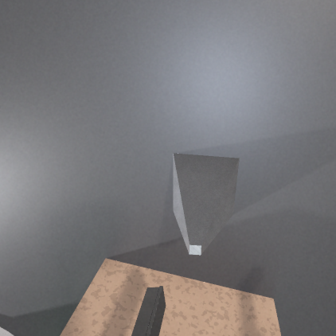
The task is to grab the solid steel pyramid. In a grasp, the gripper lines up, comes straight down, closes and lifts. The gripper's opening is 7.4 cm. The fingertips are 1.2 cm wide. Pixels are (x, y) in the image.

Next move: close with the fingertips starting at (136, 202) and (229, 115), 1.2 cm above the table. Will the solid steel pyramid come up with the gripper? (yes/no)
no
